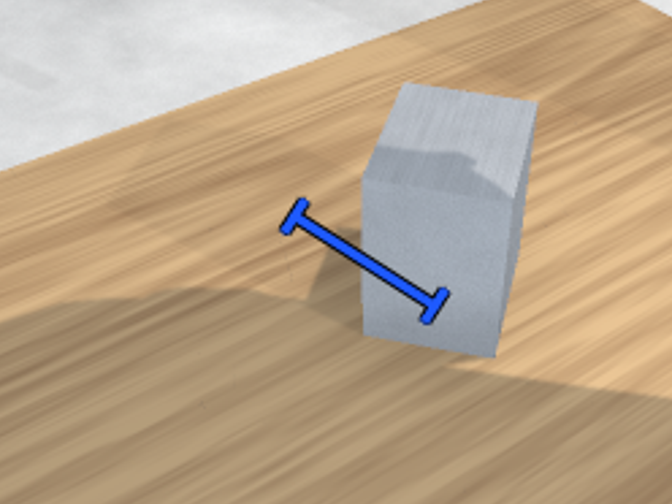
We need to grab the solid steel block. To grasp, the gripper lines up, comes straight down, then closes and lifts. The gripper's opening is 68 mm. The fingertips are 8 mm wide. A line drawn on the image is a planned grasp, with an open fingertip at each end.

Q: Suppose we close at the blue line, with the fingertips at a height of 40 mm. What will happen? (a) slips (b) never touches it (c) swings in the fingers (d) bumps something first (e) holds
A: a
